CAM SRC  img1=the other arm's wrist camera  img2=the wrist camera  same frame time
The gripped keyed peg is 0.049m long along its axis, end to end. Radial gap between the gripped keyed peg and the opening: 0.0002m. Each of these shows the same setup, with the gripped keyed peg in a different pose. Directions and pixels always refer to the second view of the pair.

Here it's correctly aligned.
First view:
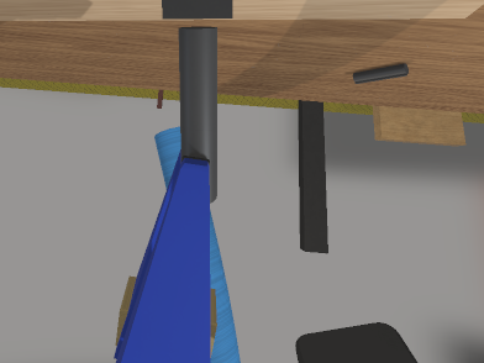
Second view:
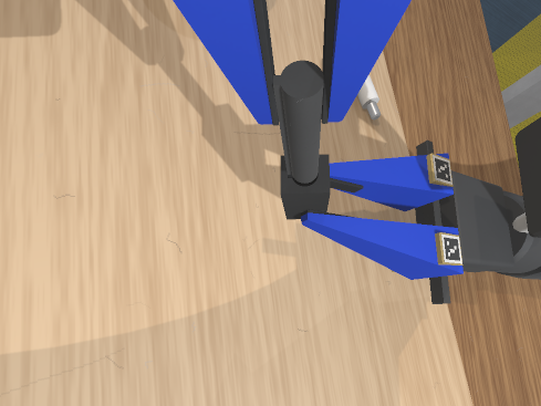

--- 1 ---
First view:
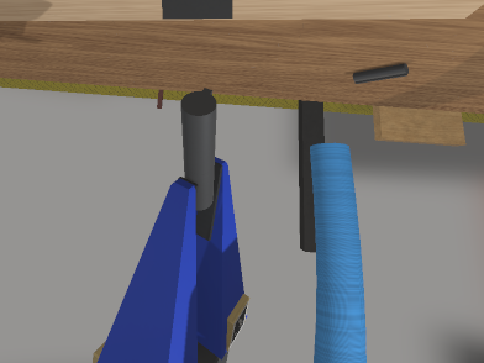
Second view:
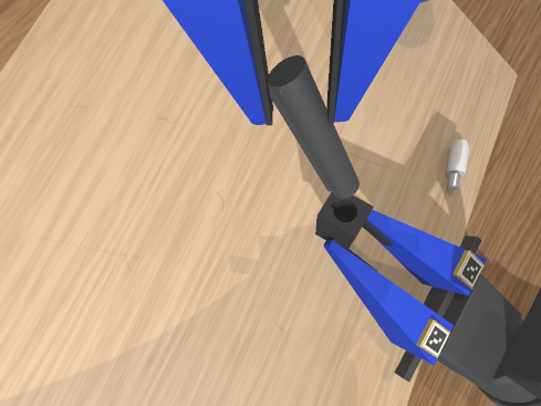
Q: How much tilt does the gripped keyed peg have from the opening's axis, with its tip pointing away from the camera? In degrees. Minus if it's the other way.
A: -7
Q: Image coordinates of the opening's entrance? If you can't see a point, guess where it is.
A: [345, 210]

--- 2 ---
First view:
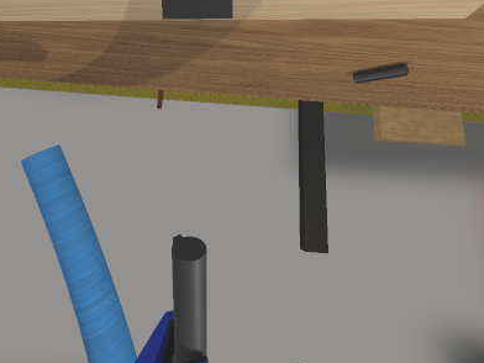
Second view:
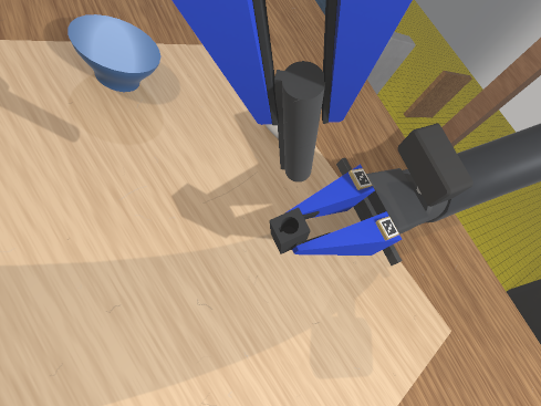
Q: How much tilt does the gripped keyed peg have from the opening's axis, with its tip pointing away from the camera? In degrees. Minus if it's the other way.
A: 1
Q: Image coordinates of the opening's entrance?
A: [289, 225]

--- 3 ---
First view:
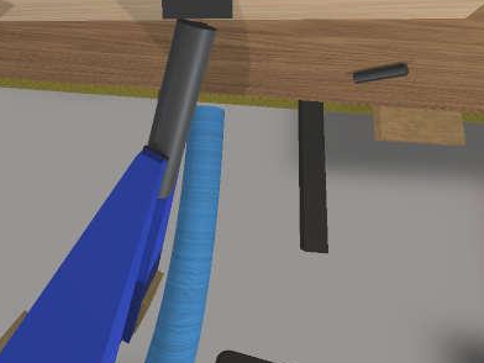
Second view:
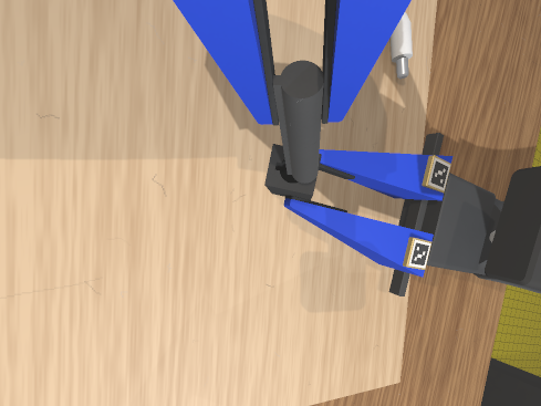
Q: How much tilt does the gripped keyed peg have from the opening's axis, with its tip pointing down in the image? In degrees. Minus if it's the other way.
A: 16
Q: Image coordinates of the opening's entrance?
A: [293, 169]

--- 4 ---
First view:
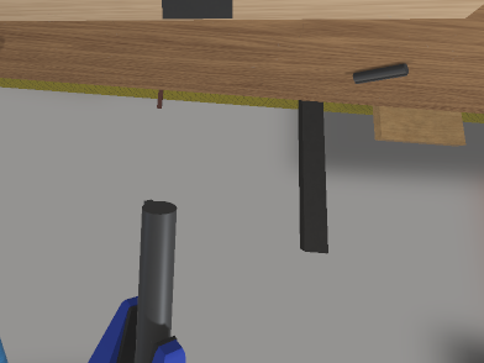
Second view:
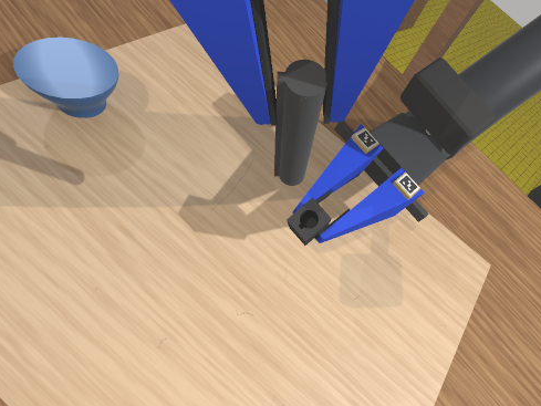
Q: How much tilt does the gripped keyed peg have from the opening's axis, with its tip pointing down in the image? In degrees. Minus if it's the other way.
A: 9
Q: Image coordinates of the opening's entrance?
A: [309, 219]

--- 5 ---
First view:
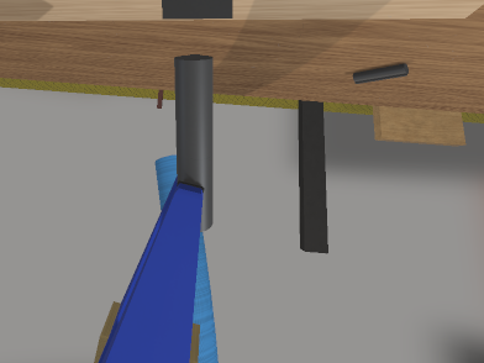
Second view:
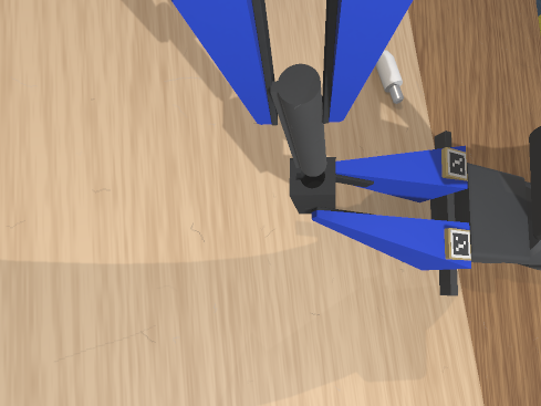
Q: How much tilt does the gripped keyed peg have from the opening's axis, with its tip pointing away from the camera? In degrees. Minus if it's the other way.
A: 0
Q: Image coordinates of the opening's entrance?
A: [312, 176]
